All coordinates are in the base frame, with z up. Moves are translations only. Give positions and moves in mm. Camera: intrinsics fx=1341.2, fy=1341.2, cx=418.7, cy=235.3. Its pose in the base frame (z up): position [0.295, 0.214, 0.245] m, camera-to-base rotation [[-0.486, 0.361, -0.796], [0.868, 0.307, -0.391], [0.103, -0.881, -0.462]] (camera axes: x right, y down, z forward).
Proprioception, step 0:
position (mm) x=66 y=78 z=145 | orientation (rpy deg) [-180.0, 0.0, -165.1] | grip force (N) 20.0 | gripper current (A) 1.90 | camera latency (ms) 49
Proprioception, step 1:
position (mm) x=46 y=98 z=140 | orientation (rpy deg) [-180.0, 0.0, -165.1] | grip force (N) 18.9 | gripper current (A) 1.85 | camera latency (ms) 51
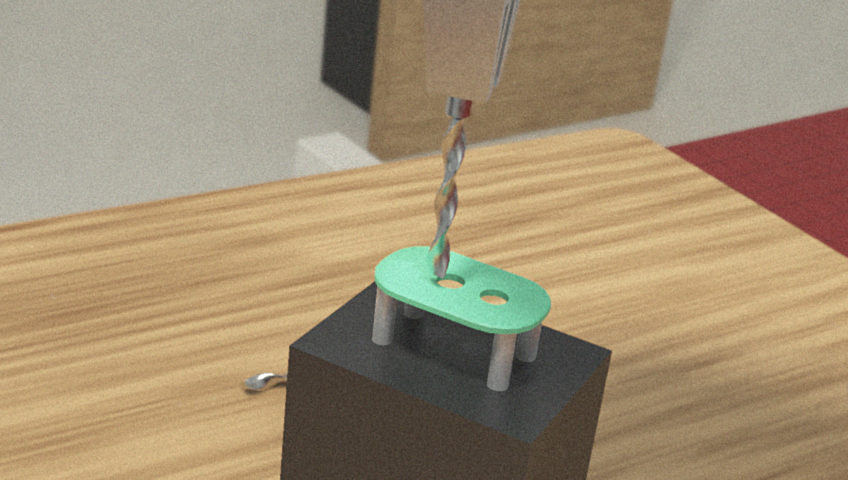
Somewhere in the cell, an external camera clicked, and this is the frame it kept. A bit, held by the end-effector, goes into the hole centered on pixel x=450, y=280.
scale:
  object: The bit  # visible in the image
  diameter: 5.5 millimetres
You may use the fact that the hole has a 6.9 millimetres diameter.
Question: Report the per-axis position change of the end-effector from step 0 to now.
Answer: x=-20 y=20 z=-5
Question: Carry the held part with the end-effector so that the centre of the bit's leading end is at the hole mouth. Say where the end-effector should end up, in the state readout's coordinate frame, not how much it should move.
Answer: x=42 y=100 z=137
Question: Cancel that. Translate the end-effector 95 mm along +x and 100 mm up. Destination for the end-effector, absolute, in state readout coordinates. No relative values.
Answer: x=141 y=98 z=240
